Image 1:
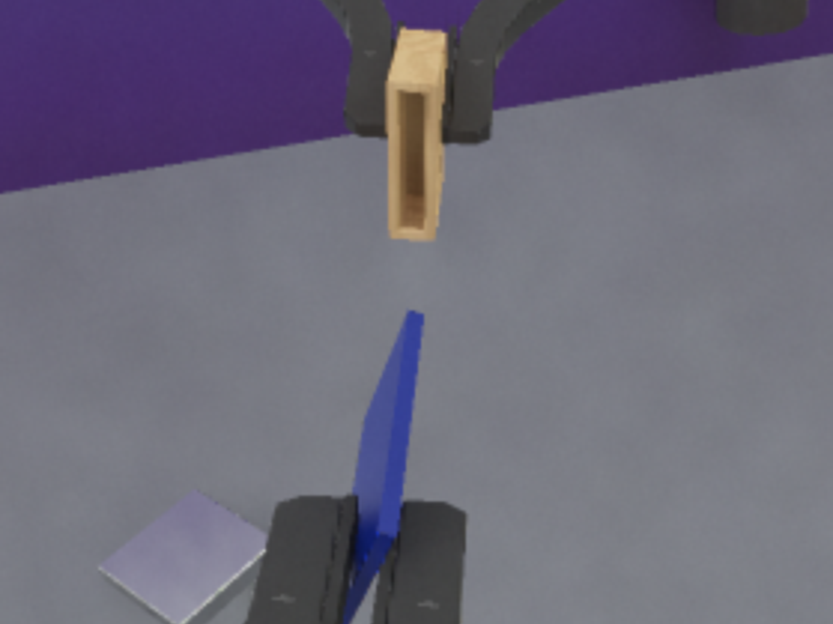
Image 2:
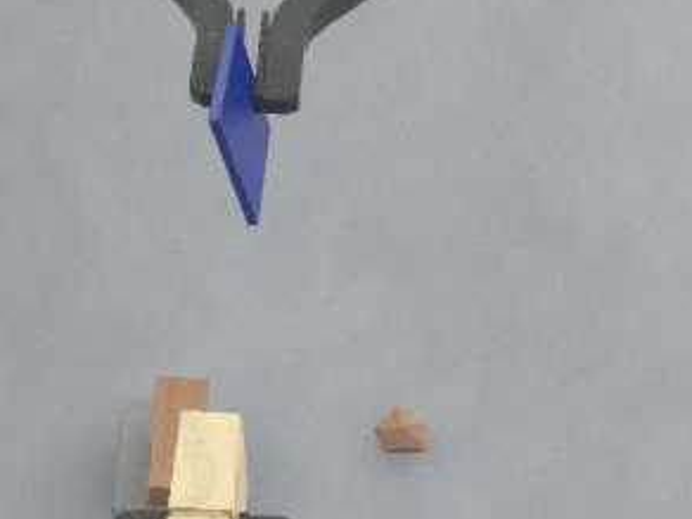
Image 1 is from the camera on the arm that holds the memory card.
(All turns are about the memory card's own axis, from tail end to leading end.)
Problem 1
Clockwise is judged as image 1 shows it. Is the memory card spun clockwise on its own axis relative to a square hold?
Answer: yes
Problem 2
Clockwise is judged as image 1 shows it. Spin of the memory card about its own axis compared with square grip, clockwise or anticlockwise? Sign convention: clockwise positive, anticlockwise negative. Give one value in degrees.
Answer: 16
